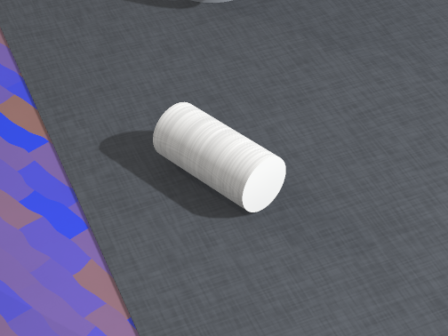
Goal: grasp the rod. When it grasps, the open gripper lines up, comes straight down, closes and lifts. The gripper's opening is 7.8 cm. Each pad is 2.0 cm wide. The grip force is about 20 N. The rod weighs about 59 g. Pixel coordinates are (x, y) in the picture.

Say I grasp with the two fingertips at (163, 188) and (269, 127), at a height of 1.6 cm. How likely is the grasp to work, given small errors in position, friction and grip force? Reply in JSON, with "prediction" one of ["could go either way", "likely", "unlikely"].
{"prediction": "likely"}
